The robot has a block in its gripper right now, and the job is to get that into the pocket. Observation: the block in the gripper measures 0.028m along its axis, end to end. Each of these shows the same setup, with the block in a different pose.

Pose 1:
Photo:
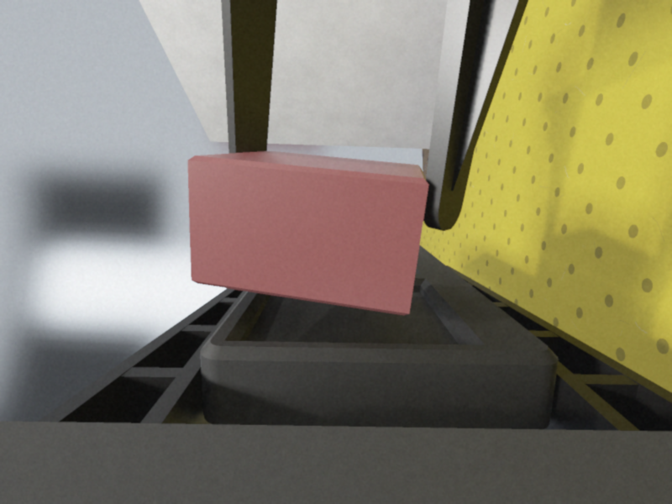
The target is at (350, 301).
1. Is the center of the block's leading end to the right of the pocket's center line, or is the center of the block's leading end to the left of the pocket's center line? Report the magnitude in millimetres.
Left, 8 mm
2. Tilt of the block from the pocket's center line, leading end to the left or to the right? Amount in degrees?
Left, 4°
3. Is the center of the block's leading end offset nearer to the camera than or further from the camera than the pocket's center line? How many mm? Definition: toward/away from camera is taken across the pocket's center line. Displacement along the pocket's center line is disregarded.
Further, 2 mm
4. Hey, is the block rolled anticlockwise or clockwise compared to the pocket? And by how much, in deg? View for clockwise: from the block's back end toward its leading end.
Clockwise, 10°
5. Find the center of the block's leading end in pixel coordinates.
(319, 266)
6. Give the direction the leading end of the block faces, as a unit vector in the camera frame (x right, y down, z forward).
[-0.08, 0.95, 0.29]
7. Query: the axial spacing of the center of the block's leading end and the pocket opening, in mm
9 mm

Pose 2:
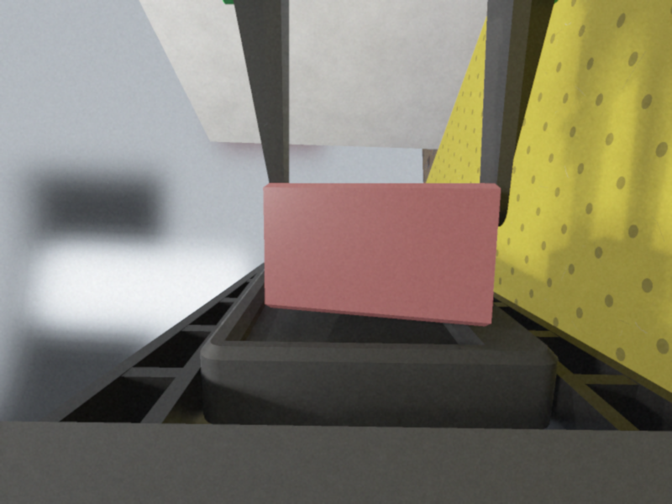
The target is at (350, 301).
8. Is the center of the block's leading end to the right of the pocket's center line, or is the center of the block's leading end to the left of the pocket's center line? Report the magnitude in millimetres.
Right, 9 mm
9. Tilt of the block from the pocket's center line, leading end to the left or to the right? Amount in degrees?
Right, 1°
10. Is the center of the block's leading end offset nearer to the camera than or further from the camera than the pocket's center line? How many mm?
Further, 1 mm
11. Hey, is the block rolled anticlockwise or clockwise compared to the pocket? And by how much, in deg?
Clockwise, 15°
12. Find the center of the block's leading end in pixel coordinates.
(384, 290)
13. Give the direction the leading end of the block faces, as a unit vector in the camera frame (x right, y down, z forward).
[-0.01, 0.99, 0.14]
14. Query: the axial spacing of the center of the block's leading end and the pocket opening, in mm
3 mm

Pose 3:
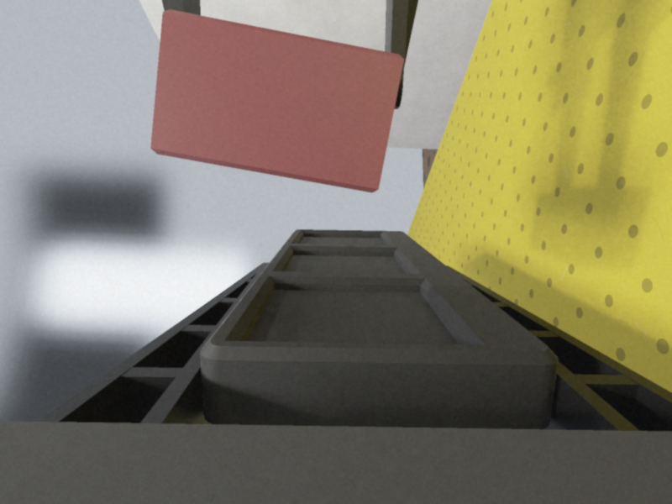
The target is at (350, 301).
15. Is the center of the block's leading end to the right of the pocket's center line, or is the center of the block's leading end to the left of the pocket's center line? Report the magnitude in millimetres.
Left, 19 mm
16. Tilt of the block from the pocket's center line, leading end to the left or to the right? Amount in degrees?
Left, 9°
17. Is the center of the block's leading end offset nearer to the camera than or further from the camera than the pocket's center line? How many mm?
Further, 7 mm
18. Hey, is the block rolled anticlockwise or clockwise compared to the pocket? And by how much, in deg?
Anticlockwise, 1°
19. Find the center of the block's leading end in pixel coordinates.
(280, 175)
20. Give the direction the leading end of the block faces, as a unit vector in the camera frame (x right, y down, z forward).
[-0.17, 0.97, 0.18]
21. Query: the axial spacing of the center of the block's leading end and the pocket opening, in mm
33 mm

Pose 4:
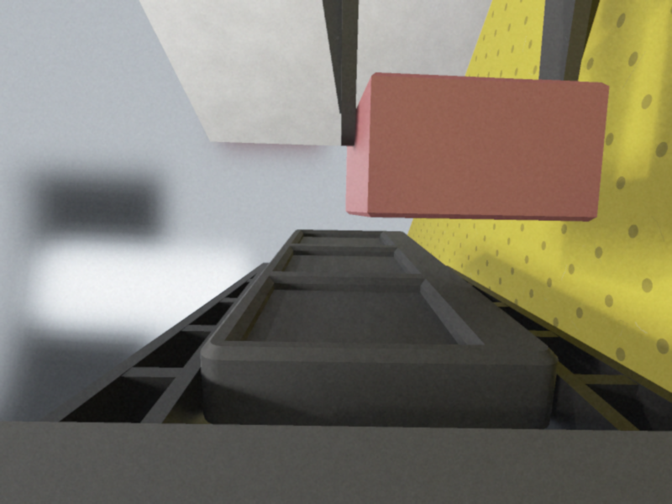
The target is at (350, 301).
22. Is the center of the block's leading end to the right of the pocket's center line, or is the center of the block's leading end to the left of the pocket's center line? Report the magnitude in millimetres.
Right, 24 mm
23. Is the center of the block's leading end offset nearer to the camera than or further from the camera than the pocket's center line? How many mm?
Further, 6 mm
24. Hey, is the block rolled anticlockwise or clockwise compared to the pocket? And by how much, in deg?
Anticlockwise, 4°
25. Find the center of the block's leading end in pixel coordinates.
(443, 217)
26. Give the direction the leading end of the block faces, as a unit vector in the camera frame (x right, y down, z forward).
[-0.02, 0.99, 0.11]
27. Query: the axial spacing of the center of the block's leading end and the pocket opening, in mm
23 mm

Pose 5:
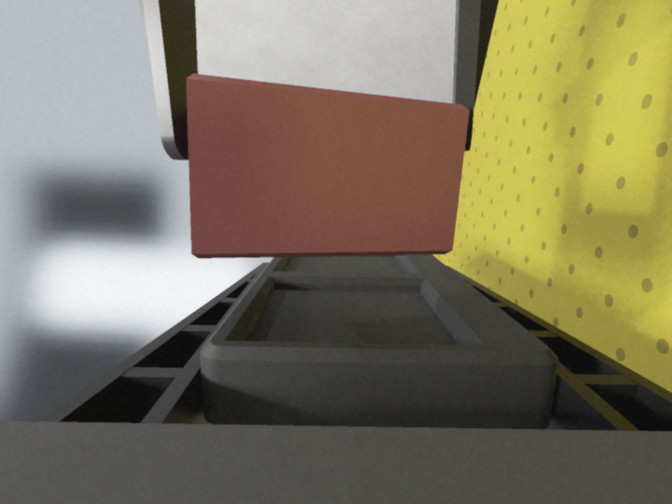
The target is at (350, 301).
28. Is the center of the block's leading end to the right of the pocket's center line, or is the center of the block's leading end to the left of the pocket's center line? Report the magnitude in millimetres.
Left, 11 mm
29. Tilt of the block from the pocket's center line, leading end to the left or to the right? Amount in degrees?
Left, 2°
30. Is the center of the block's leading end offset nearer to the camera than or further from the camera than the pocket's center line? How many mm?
Nearer, 10 mm
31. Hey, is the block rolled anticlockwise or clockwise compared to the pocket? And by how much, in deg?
Anticlockwise, 17°
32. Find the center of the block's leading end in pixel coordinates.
(305, 234)
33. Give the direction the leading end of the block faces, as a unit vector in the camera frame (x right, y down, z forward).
[-0.05, 0.98, 0.21]
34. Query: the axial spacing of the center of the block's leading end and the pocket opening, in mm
20 mm

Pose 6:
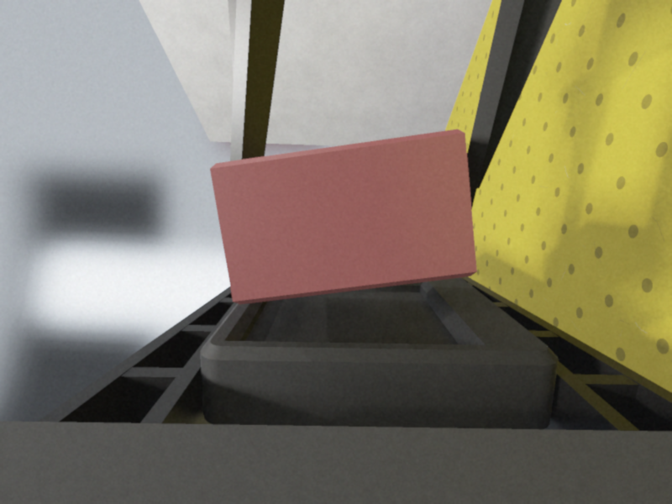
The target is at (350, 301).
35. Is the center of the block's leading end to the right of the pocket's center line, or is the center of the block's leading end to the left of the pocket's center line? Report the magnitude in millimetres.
0 mm
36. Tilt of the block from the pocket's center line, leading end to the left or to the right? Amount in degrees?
Right, 9°
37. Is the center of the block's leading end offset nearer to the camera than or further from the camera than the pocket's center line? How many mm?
Nearer, 4 mm
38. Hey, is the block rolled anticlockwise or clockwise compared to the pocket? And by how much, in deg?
Clockwise, 2°
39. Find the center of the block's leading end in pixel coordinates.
(352, 269)
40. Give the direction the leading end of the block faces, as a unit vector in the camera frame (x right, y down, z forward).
[0.13, 0.98, 0.13]
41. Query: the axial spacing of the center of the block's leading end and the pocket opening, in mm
10 mm

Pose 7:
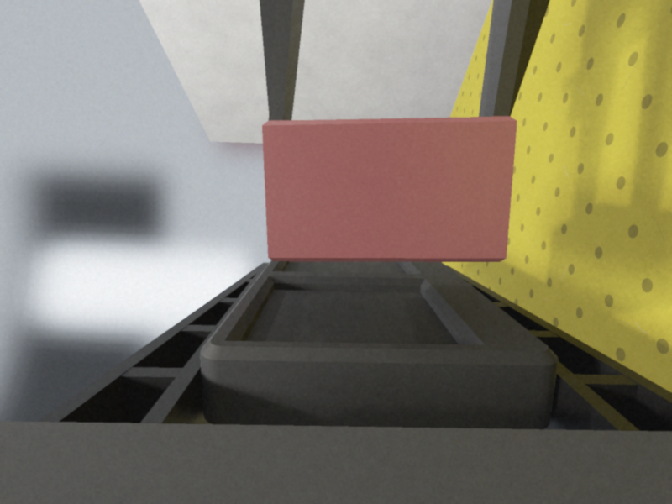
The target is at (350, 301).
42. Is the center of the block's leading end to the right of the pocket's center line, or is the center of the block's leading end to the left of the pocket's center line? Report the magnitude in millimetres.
Right, 7 mm
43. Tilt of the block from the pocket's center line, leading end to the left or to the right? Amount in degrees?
Right, 2°
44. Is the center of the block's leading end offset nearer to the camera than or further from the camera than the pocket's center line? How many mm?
Further, 1 mm
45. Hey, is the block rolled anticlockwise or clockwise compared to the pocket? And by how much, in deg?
Clockwise, 3°
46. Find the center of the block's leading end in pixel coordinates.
(378, 242)
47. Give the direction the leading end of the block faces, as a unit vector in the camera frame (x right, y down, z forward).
[0.01, 0.98, 0.19]
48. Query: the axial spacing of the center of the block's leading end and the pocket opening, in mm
16 mm

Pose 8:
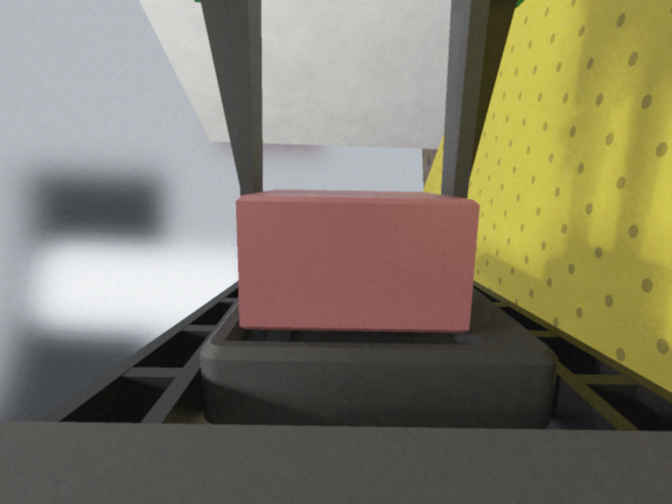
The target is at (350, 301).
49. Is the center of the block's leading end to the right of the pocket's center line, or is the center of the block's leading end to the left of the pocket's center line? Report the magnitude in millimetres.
0 mm
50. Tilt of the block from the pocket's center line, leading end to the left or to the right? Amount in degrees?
0°
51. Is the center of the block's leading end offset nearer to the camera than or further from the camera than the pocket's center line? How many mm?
0 mm
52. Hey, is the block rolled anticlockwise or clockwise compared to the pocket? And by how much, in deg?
0°
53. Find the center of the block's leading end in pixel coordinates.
(350, 297)
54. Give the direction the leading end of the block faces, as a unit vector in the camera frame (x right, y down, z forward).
[-0.02, 0.98, 0.19]
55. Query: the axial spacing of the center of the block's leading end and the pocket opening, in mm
1 mm
